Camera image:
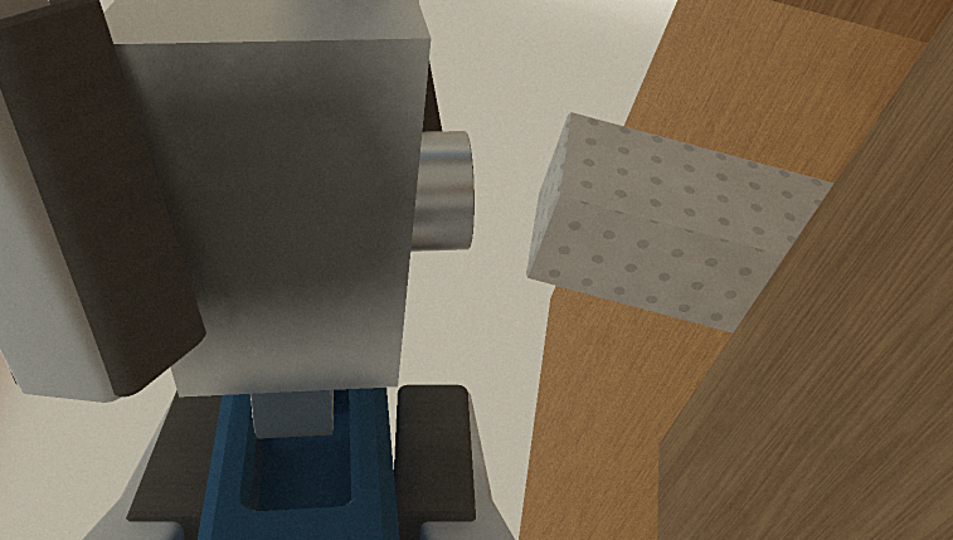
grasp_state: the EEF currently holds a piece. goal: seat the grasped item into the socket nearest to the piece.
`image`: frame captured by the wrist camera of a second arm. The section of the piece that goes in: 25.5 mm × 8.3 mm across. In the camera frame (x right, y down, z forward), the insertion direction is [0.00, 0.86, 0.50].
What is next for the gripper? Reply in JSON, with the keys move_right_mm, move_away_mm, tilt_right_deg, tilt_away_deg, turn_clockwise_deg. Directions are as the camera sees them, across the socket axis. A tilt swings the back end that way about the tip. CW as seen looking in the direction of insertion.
{"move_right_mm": 0.0, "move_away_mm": 0.0, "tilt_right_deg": 0, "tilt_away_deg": 0, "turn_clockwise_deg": 0}
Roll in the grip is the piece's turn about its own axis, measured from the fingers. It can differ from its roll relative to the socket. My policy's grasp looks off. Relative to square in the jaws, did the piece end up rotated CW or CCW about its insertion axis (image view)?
CCW
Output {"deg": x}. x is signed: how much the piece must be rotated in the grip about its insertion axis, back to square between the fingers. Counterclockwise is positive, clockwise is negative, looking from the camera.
{"deg": -30}
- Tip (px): (298, 372)
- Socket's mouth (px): (303, 422)
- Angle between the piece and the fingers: 12°
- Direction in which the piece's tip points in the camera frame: [0.00, 0.87, 0.50]
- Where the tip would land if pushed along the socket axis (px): (302, 422)
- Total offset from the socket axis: 0 mm
